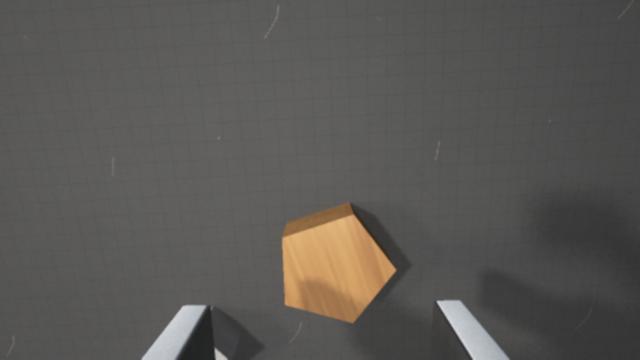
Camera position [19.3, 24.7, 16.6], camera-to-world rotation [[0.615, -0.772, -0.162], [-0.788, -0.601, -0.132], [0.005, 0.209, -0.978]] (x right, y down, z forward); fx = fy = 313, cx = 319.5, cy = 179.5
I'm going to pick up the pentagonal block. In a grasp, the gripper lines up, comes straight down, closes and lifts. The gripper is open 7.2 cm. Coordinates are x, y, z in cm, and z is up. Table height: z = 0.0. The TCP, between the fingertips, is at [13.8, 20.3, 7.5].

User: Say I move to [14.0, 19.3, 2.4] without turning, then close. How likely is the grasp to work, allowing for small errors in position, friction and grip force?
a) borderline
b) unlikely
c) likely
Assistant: b
